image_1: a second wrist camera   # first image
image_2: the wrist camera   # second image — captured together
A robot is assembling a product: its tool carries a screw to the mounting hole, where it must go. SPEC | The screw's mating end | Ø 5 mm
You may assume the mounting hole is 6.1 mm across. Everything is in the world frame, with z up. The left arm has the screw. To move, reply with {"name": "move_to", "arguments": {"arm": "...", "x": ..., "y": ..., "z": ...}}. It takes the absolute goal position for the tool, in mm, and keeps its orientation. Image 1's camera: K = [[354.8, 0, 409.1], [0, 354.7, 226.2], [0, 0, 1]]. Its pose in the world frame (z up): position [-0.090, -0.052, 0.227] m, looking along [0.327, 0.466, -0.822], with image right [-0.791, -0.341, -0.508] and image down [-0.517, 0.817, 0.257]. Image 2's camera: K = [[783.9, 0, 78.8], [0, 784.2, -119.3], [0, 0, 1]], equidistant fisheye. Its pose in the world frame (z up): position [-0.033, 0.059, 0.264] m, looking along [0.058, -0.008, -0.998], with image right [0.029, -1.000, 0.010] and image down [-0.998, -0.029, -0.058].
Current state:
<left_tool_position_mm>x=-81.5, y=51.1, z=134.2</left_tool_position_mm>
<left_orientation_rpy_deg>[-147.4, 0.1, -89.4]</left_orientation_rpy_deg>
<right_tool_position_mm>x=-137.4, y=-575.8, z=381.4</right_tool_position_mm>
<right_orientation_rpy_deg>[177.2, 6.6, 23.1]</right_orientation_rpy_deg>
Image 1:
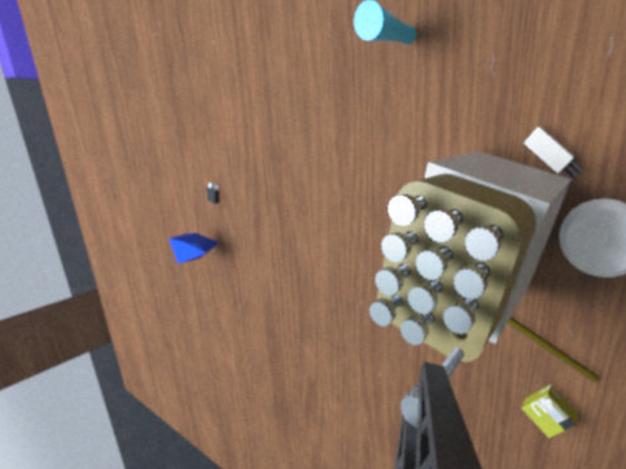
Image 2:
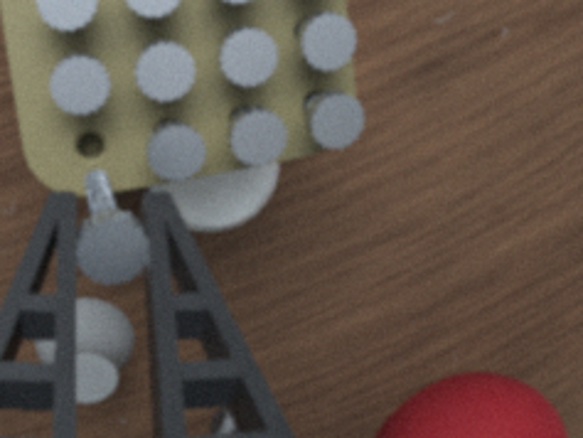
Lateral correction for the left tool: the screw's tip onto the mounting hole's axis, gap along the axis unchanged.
{"name": "move_to", "arguments": {"arm": "left", "x": -77.5, "y": 52.2, "z": 134.2}}
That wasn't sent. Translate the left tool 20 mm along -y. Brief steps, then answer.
Now at x=-81.5, y=51.1, z=134.2
Move by x=0.0, y=-20.0, z=0.0
x: -81.5 + 0.0 = -81.5
y: 51.1 - 20.0 = 31.1
z: 134.2 + 0.0 = 134.2
Answer: {"name": "move_to", "arguments": {"arm": "left", "x": -81.5, "y": 31.1, "z": 134.2}}
